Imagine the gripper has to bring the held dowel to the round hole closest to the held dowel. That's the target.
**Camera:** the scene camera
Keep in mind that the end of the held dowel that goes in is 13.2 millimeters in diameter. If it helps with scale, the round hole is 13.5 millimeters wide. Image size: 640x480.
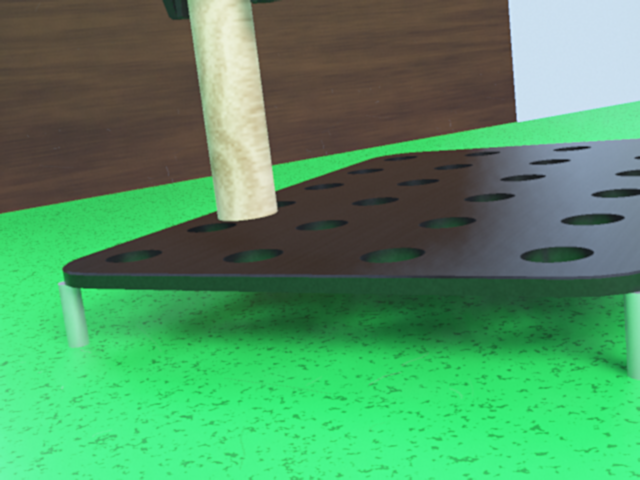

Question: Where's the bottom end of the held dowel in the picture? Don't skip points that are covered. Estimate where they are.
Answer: [247, 214]

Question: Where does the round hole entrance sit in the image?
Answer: [253, 255]

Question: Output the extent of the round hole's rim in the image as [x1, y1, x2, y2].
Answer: [222, 248, 283, 262]

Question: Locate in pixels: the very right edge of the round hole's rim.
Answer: [283, 251]

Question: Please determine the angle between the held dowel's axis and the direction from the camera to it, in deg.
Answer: 81

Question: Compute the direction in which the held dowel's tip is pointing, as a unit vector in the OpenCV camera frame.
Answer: [0.12, 0.97, 0.19]

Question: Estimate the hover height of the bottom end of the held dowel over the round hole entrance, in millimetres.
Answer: 9

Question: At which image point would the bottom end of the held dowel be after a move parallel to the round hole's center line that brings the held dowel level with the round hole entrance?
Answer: [252, 252]

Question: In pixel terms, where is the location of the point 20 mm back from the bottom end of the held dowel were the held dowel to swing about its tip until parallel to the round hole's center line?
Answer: [236, 124]

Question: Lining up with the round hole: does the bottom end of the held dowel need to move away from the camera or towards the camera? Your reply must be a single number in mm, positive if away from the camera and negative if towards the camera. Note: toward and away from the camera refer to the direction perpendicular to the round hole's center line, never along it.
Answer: -3

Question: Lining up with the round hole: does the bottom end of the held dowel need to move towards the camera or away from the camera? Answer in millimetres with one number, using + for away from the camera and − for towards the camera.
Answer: -3
